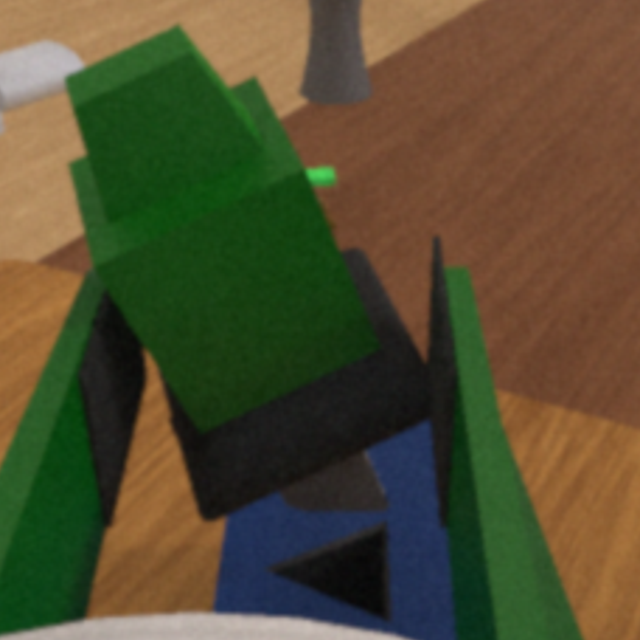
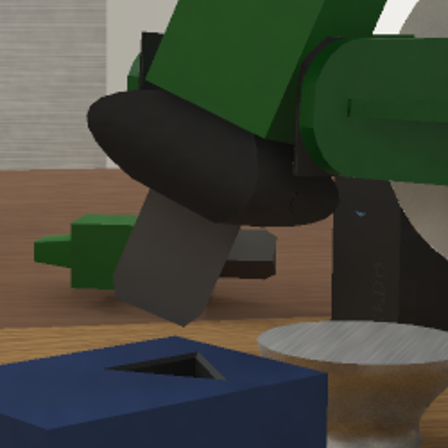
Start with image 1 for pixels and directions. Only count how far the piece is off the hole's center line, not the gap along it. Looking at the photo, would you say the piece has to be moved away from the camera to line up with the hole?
No
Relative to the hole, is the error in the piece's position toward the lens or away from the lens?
Away from the lens
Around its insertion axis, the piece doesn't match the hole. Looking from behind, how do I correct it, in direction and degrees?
Clockwise by 16°
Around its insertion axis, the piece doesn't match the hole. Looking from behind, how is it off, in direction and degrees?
Counter-clockwise by 16°
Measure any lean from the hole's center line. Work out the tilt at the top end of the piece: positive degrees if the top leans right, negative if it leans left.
-17°
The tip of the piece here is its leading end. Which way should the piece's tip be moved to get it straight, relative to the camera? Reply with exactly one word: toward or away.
toward
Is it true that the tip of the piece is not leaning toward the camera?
Yes
